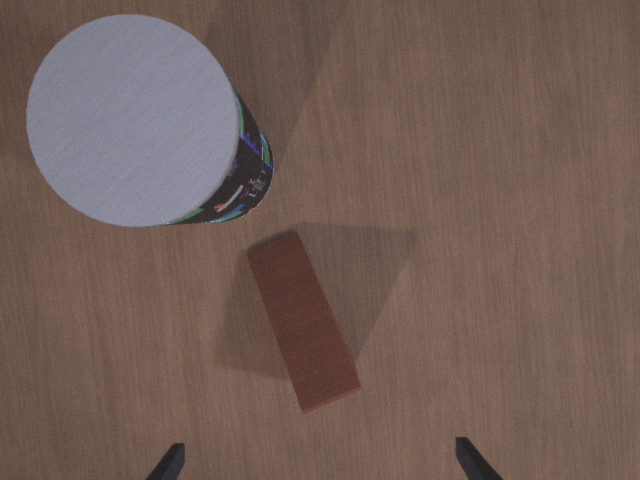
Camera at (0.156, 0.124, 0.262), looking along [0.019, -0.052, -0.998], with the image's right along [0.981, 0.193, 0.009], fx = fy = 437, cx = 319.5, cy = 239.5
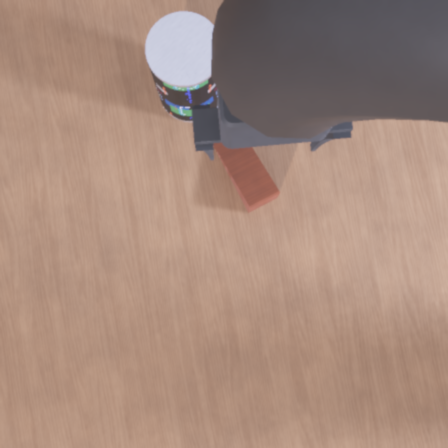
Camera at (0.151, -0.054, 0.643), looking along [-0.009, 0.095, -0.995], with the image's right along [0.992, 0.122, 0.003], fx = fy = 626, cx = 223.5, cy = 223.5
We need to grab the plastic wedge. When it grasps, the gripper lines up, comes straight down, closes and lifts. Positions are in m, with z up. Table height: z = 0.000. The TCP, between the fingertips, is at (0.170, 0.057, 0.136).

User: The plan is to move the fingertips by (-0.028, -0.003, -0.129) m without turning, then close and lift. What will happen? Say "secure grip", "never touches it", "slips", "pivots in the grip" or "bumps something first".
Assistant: bumps something first

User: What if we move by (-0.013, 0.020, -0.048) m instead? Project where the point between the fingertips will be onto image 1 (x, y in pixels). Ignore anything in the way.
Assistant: (297, 332)

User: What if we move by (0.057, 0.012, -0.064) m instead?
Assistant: (449, 369)

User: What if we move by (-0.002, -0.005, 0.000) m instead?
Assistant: (308, 464)

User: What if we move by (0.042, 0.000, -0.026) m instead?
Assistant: (436, 431)

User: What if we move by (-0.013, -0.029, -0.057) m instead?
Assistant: (277, 436)

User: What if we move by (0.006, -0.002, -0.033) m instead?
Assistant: (333, 409)

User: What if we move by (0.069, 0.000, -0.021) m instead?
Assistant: (514, 452)
